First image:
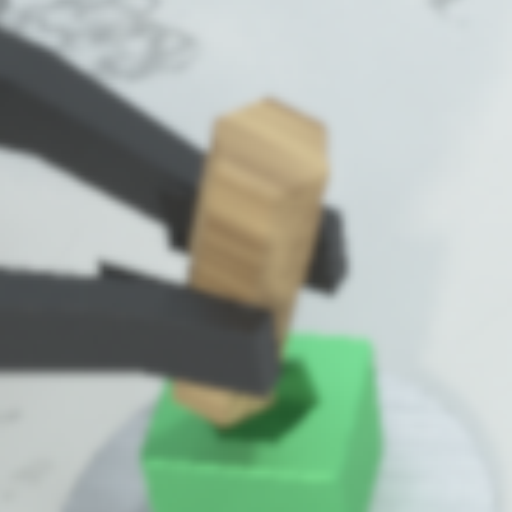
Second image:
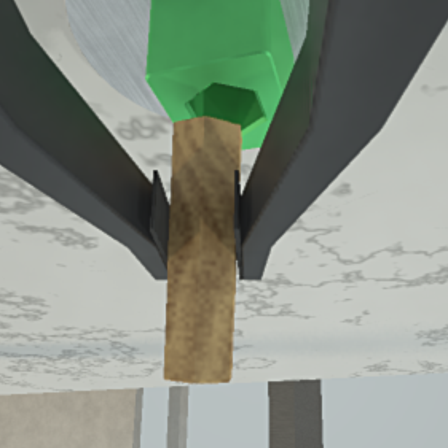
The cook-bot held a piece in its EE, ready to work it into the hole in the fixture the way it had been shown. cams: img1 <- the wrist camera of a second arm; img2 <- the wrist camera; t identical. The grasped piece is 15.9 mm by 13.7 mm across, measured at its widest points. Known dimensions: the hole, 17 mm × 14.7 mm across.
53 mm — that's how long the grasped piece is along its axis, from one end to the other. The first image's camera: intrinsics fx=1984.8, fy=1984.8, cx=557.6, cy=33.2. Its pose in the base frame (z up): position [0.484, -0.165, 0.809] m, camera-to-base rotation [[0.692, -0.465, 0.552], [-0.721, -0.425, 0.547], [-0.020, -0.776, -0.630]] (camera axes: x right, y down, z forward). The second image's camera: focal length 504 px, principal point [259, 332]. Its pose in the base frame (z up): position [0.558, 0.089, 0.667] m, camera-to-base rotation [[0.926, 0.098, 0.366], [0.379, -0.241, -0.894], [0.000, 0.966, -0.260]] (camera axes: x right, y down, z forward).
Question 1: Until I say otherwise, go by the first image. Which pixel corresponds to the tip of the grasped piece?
[221, 377]

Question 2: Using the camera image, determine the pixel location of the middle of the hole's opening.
[258, 397]

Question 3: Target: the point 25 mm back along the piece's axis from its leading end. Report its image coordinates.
[243, 276]

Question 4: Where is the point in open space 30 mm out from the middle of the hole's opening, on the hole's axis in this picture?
[232, 248]

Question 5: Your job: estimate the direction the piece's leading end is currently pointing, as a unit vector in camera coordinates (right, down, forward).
[-0.24, 0.65, 0.72]

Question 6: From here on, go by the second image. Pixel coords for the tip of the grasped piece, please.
[208, 129]

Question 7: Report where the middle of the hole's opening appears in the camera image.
[226, 112]

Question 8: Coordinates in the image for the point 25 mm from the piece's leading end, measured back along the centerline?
[204, 248]

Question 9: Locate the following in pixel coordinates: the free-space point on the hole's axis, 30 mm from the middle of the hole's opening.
[224, 236]

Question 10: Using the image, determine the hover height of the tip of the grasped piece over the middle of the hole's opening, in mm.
6.8

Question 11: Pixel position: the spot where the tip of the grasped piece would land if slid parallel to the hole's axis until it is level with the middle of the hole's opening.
[209, 102]

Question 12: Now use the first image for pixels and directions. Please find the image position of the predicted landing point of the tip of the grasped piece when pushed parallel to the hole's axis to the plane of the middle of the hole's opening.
[227, 408]

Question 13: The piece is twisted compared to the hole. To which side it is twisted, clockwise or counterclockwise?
Clockwise

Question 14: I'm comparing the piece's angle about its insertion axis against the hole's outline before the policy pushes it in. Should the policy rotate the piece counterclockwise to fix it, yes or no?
Yes.

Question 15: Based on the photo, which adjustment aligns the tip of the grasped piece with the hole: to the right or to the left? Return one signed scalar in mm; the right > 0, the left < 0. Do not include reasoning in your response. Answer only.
4.5

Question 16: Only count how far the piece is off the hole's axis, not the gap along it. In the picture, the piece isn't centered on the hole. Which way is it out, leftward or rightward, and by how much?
Leftward, 4.5 mm

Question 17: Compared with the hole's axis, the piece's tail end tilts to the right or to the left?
Right

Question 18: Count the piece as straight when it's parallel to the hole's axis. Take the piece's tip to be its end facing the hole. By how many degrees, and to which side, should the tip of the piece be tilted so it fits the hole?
12° to the right

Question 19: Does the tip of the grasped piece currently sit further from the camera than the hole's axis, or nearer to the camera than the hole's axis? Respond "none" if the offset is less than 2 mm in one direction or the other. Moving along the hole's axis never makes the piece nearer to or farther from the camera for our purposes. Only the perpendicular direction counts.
none

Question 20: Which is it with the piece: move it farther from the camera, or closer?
Move it farther from the camera, 1.0 mm.

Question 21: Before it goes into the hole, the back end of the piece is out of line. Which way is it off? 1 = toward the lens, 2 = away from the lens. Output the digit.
1

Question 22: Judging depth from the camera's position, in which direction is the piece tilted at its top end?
Toward the camera's position

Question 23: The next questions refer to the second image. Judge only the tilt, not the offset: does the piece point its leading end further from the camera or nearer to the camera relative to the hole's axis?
Nearer

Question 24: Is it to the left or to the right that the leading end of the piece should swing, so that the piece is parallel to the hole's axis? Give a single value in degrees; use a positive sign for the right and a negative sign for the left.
-1
